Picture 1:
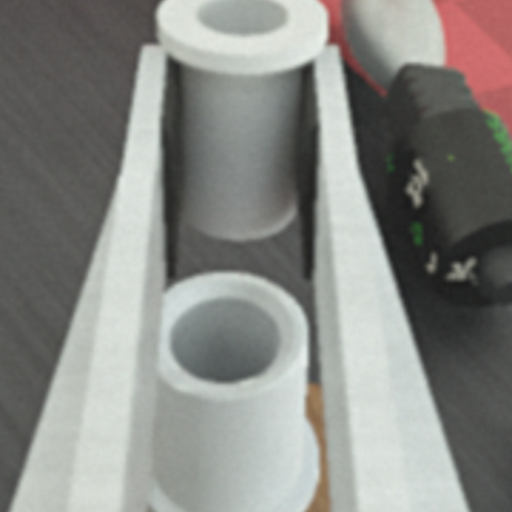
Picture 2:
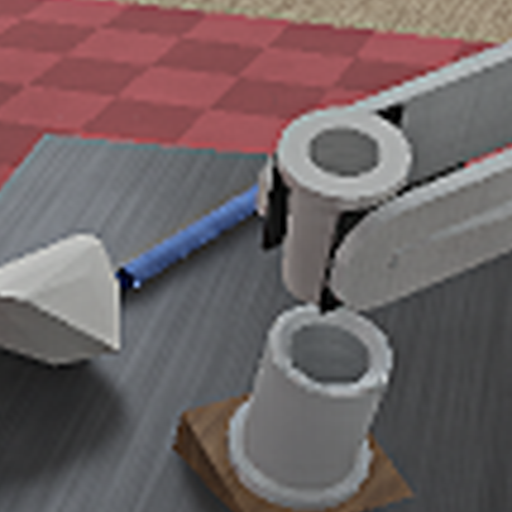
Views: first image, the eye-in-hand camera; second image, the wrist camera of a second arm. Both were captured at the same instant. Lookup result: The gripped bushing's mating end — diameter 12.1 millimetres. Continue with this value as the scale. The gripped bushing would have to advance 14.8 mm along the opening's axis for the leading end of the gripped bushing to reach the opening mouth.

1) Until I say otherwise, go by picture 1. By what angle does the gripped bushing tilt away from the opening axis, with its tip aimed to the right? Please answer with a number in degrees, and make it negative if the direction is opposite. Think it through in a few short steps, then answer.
Tip at (237, 205)
20 mm back along its center line: (242, 35)
If it were straight, that would be at (237, 49)
The difference has a component of 4.3 px to the right
At about 10.42 px/mm, that's 4.3 / 10.42 = 0.4 mm
Its back end leans asin(0.4 / 20) = 1° that way, so its tip points to the left
So: -1

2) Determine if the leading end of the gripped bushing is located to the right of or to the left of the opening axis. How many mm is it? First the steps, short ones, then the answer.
Tip at (237, 205), opening at (224, 330)
Gap along the axis ≈ 14.8 mm
Pushed straight in, it lands at (237, 303)
Its miss has a component of 13.1 px to the right
Scale that way ≈ 9.09 px/mm
Offset = 13.1 / 9.09 = 1.4 mm
So: right, 1.4 mm

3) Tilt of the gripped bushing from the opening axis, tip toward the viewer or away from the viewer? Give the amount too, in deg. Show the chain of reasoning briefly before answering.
If it were straight, the gripped bushing would be seen about 47° from end-on
It's seen about 55° from end-on
Its back end leans 55 - 47 = 8° away from the viewer, so its tip points toward the viewer
So: toward, 8°

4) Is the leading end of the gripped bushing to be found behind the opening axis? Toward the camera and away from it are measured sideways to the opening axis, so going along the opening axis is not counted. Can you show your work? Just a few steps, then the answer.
Picture 1: tip at (237, 205), opening at (224, 330)
Picture 2: tip at (326, 274), opening at (331, 347)
Let g be the gap along the axis, d the offset away from picture 1's camera, and s the offset to the right in picture 1
s ≈ 1.4 mm
In picture 1 it looks 12.8 mm out along the axis: 0.66 g + 0.75 d - 0.01 s = 12.8
In picture 2 it looks 9.2 mm out along the axis: 0.72 g - 0.53 d + 0.45 s = 9.2
Solving: g = 14.9 mm, d = 4.0 mm
So: yes

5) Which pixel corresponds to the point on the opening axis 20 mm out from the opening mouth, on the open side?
(223, 193)

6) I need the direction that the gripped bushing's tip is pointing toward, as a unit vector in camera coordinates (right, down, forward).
[-0.02, 0.88, 0.48]

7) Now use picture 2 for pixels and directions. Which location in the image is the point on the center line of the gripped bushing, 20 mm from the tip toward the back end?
(342, 164)

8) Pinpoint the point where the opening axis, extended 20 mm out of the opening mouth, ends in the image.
(364, 245)

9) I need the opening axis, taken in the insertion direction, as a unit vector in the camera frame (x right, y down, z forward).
[-0.14, 0.67, 0.73]

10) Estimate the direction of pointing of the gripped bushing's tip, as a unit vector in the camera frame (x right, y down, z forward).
[-0.01, 0.63, 0.77]

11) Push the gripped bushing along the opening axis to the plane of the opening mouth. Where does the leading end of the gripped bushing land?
(303, 349)
